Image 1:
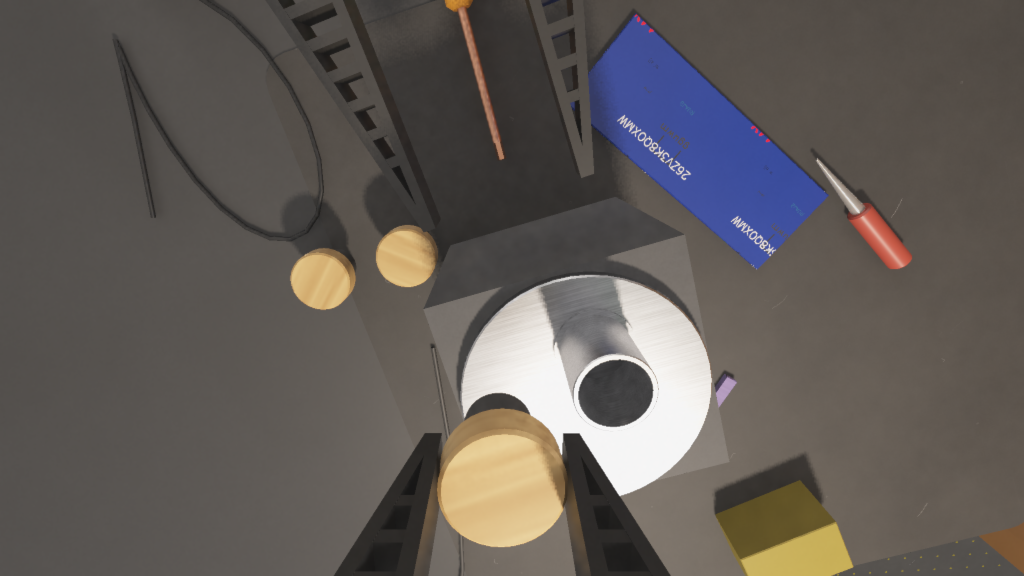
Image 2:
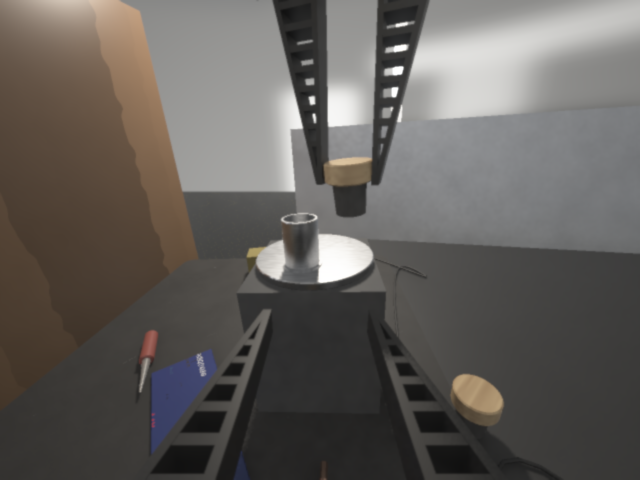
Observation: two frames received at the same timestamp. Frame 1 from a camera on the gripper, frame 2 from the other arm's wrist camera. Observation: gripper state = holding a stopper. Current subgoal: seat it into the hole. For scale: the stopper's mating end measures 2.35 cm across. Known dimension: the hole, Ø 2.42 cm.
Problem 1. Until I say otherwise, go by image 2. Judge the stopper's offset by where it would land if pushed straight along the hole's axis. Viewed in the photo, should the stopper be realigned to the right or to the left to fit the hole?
Left
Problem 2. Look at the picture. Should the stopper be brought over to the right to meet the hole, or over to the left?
left
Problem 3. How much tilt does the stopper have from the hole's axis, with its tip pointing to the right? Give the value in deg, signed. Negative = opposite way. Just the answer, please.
+3
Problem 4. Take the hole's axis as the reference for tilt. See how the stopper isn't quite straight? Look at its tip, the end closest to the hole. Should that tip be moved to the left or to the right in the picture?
Left
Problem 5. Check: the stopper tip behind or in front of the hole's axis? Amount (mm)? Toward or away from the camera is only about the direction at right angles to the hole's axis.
4 mm in front
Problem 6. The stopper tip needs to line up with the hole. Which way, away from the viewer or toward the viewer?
Away
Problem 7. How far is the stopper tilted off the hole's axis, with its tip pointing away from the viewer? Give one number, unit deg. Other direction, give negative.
+4
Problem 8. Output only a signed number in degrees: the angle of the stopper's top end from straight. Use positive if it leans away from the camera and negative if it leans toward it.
-4
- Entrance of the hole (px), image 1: (615, 394)
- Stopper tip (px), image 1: (498, 424)
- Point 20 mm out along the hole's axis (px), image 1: (631, 428)
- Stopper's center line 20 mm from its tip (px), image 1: (500, 457)
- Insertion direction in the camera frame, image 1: [-0.01, -0.29, 0.96]
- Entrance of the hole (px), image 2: (299, 218)
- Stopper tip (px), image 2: (350, 212)
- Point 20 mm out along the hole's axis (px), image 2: (297, 191)
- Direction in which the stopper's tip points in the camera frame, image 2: [0.10, 0.90, 0.41]
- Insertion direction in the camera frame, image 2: [0.04, 0.93, 0.35]
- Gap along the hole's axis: 4 mm
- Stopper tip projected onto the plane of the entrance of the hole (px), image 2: (351, 217)
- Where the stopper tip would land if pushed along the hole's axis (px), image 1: (498, 418)
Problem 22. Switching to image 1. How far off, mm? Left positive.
38 mm
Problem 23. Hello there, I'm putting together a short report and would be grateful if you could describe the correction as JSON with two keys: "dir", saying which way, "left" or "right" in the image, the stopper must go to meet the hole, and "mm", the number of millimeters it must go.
{"dir": "right", "mm": 38}
